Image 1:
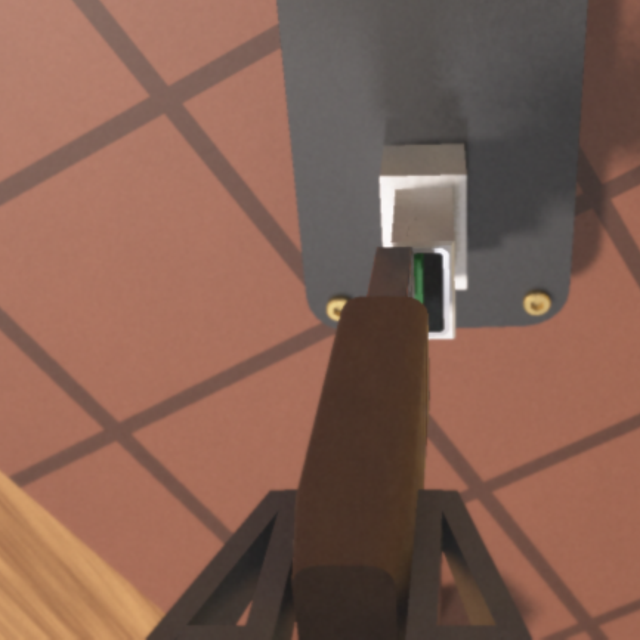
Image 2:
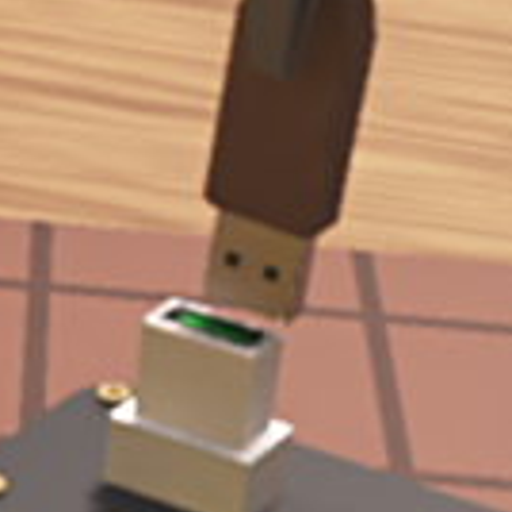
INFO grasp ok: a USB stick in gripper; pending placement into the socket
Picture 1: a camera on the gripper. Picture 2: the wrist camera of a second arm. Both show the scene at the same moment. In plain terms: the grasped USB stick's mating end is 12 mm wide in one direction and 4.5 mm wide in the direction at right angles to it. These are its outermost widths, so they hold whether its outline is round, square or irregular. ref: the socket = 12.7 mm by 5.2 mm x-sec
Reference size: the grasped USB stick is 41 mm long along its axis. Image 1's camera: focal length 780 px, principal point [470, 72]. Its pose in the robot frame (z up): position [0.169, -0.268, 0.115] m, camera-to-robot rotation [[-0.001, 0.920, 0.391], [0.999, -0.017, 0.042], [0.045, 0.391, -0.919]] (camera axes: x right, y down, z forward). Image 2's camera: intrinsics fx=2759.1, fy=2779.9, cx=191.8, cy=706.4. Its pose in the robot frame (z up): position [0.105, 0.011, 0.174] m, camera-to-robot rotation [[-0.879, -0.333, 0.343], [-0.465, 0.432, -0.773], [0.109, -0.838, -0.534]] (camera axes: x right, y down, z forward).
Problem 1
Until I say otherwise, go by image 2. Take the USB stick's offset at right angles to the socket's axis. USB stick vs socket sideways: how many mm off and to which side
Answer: 4.3 mm, right
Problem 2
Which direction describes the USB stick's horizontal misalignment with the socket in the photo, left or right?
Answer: Right
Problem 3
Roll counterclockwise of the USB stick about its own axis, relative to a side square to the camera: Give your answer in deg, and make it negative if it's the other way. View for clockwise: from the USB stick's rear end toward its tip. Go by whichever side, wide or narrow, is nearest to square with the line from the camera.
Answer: -22
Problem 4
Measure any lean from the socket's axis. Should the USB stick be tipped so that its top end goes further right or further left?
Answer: left
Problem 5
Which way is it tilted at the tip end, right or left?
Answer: left
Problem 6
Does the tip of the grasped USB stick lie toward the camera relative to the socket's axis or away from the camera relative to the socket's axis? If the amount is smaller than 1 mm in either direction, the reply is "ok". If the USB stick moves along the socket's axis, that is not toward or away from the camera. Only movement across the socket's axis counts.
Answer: away
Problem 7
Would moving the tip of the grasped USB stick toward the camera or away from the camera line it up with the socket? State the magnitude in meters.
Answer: 0.0017 m toward
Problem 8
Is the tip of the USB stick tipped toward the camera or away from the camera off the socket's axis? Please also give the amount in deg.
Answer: 1 degree toward
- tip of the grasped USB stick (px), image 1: [396, 287]
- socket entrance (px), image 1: [423, 293]
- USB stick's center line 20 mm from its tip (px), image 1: [378, 409]
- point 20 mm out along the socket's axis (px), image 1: [422, 418]
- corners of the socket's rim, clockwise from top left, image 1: [402, 253], [443, 252], [444, 332], [405, 333]
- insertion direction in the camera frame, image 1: [-0.04, -0.39, 0.92]
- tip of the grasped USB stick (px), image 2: [251, 305]
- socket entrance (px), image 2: [213, 325]
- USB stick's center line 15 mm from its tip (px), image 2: [274, 189]
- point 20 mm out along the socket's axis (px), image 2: [232, 170]
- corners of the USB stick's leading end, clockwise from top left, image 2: [200, 294], [216, 284], [302, 315], [286, 326]
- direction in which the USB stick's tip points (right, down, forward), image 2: [-0.17, 0.84, 0.51]
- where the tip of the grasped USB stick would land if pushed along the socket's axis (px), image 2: [248, 324]
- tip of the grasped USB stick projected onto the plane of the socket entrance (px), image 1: [397, 273]
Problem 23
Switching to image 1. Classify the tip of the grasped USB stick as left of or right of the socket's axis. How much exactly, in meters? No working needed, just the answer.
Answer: 0.0035 m left
